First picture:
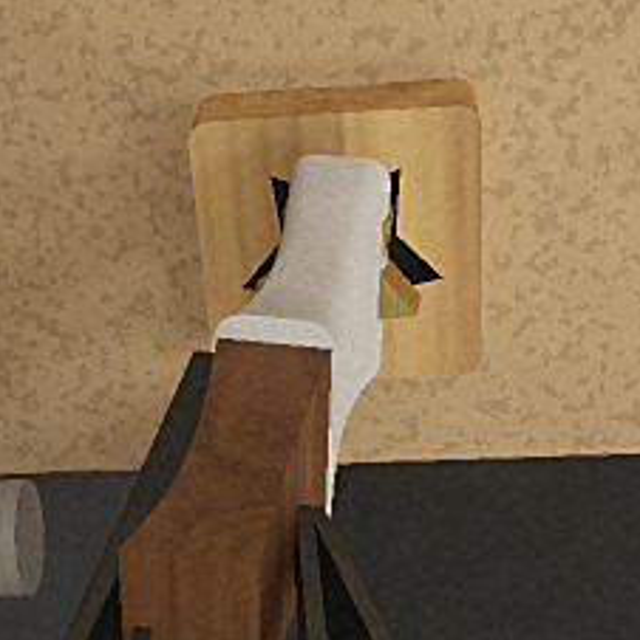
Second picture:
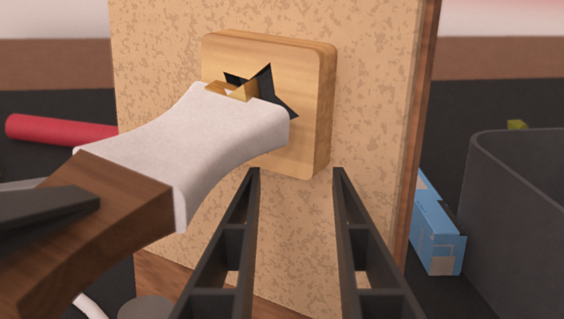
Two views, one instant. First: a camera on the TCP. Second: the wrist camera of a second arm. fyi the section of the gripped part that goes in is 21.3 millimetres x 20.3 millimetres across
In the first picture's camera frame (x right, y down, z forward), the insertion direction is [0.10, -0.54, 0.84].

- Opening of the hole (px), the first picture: [339, 253]
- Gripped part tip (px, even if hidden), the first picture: [344, 251]
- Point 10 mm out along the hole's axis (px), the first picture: [338, 286]
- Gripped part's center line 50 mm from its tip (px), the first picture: [269, 458]
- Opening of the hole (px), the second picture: [255, 106]
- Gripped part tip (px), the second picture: [251, 104]
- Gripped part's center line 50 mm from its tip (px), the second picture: [122, 192]
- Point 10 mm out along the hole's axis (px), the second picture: [235, 115]
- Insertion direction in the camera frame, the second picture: [0.51, -0.31, 0.80]
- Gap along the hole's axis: 1.2 mm
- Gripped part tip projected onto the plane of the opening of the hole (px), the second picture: [253, 103]
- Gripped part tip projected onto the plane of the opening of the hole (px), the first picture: [344, 248]

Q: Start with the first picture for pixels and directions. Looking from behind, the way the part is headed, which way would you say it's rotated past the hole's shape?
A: Clockwise.

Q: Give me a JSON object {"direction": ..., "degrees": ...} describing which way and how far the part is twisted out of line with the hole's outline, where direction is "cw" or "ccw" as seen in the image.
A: {"direction": "cw", "degrees": 5.1}

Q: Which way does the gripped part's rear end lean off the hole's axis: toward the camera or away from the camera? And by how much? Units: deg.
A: Away, 1.2 degrees

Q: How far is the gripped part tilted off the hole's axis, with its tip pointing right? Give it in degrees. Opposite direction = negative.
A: 7.6

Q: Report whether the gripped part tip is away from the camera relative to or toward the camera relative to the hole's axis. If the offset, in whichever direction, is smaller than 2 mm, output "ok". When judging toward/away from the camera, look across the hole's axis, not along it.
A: ok

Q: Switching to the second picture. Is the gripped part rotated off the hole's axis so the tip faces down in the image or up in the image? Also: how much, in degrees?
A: Up, 6.9 degrees

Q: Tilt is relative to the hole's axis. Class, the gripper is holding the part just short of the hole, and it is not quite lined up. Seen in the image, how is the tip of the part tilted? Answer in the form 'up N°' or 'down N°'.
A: up 6.9°
